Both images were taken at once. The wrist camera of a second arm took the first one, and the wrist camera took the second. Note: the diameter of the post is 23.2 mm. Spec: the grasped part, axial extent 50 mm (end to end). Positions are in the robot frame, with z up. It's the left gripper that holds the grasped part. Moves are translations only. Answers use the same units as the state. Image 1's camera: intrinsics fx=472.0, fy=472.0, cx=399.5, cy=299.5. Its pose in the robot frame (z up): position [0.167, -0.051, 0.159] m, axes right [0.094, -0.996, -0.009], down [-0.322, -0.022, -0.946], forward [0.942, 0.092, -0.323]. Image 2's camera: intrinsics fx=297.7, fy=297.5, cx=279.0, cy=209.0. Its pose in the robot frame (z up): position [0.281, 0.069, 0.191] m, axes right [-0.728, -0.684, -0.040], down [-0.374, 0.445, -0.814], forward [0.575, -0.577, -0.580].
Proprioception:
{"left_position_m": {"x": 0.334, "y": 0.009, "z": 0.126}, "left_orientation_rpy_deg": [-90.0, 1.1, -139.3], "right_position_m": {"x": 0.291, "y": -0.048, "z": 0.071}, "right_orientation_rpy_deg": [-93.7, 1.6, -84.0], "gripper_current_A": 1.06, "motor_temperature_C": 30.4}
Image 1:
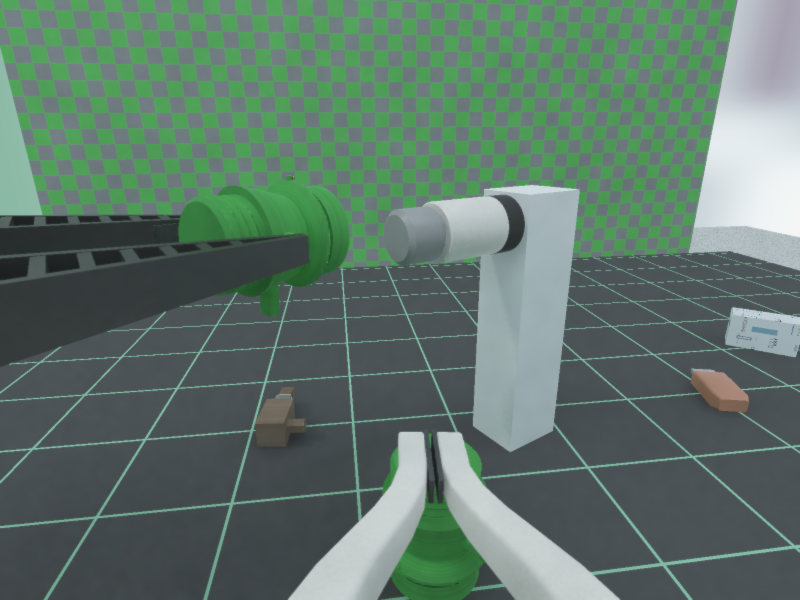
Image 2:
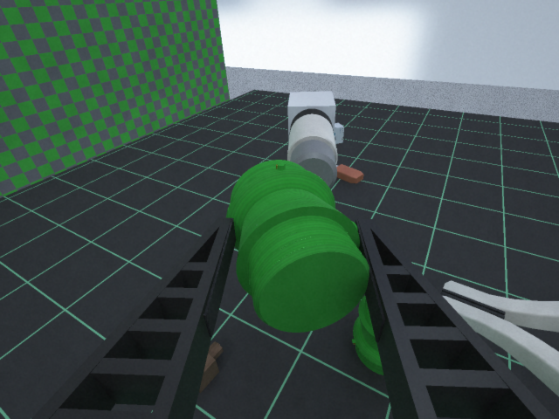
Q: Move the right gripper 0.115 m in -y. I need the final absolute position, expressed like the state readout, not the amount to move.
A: {"x": 0.291, "y": -0.163, "z": 0.071}
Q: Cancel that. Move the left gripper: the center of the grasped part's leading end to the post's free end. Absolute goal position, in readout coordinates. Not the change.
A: {"x": 0.338, "y": -0.022, "z": 0.122}
